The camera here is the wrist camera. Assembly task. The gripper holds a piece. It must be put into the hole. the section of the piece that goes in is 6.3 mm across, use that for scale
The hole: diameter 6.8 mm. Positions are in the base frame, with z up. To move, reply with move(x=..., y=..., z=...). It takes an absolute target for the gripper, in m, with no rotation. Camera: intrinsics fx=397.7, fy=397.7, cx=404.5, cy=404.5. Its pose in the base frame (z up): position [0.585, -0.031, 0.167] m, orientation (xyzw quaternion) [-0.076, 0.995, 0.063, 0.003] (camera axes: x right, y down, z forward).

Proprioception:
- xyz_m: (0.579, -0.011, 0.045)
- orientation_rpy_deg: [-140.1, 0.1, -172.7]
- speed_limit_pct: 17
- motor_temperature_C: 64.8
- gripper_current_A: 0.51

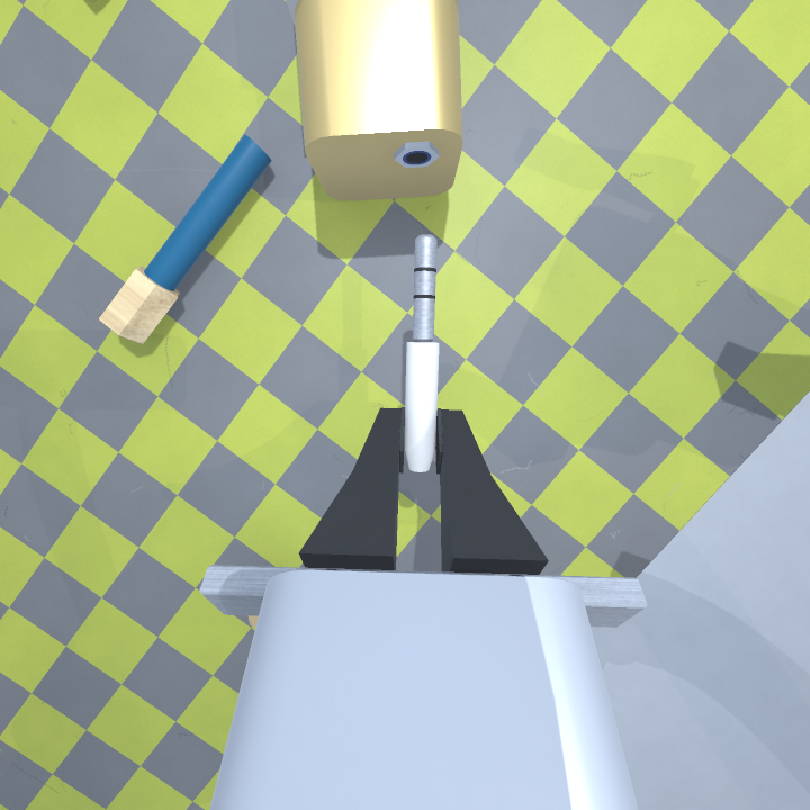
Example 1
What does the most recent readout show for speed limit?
17%
